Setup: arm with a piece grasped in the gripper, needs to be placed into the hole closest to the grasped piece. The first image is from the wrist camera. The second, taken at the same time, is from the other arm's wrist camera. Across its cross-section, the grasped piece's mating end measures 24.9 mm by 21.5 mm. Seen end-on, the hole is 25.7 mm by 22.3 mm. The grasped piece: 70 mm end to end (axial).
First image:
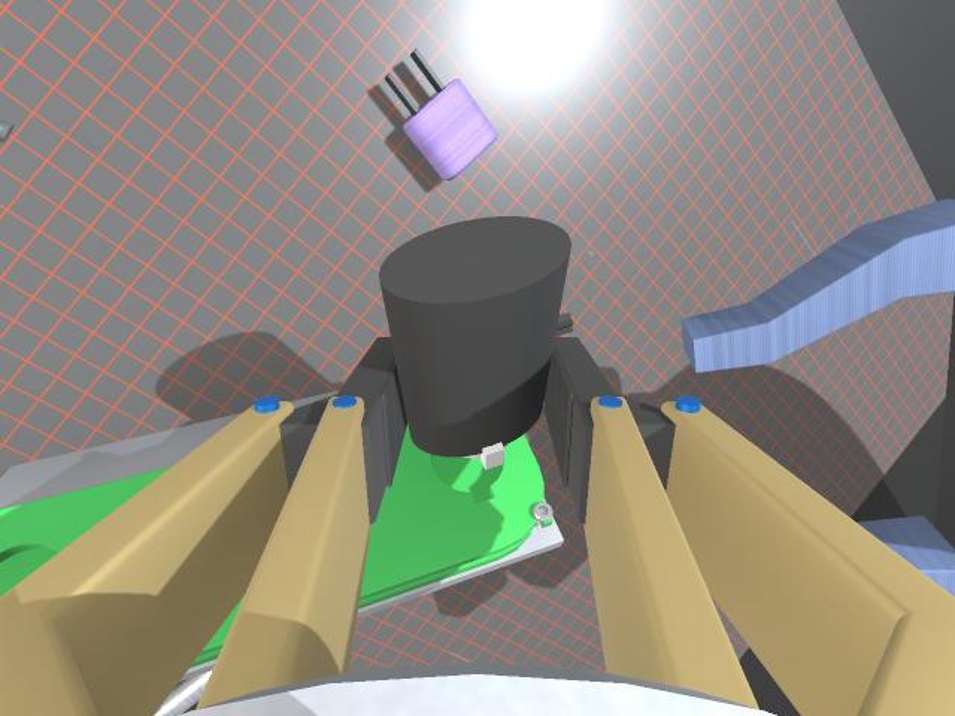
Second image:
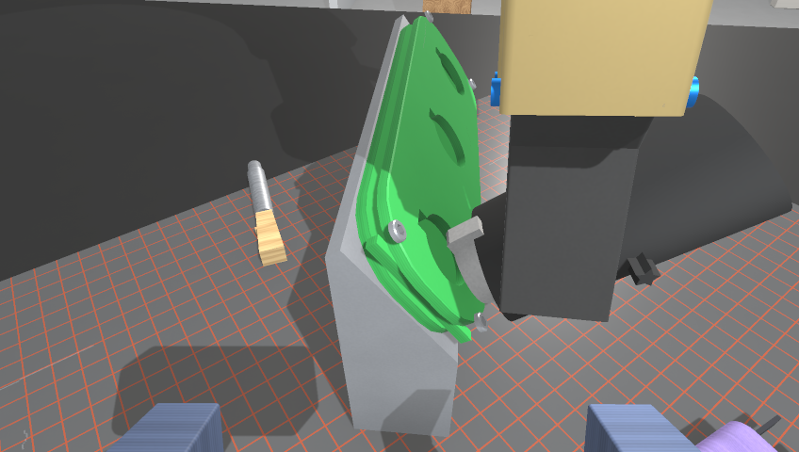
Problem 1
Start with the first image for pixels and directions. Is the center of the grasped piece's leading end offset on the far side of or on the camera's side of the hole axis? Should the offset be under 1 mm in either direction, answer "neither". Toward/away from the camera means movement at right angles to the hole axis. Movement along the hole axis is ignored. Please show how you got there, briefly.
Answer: The first image: tip at [477, 429], hole at [467, 458]
The second image: tip at [471, 269], hole at [446, 249]
Let g be the gap along the axis, d the offset away from the first image's camera, and s the offset to the right in the first image
s ≈ 1.5 mm
In the first image it looks 9.1 mm out along the axis: 0.48 g + 0.88 d - 0.01 s = 9.1
In the second image it looks 4.1 mm out along the axis: 0.92 g + 0.08 d - 0.38 s = 4.1
Solving: g = 4.4 mm, d = 8.0 mm
=> Far side

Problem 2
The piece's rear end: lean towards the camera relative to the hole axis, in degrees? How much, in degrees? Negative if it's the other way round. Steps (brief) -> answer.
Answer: If it were straight, the piece would be seen about 32° from end-on
It's seen about 30° from end-on
Its rear end leans 32 - 30 = 2° towards the camera, so its tip points away from the camera
=> 2

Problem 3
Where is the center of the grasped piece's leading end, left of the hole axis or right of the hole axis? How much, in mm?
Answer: Right, 1.5 mm

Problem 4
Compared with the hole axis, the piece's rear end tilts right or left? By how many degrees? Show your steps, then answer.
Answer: Tip at [477, 429]
50 mm back along its center line: [477, 320]
If it were straight, that would be at [496, 317]
The difference has a component of 18.2 px left
At about 4.26 px/mm, that's 18.2 / 4.26 = 4.3 mm
Its rear end leans asin(4.3 / 50) = 5° that way, so its tip points right
=> Left, 5°
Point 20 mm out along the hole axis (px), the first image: [473, 422]
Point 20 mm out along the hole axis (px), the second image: [509, 222]
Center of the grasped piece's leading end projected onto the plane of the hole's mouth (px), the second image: [458, 274]
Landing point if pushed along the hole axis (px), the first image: [476, 436]

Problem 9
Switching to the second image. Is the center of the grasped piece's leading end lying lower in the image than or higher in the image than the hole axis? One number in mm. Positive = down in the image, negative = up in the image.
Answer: 8.1

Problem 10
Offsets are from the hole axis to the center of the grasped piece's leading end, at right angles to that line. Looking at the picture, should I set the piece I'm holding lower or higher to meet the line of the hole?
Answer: higher
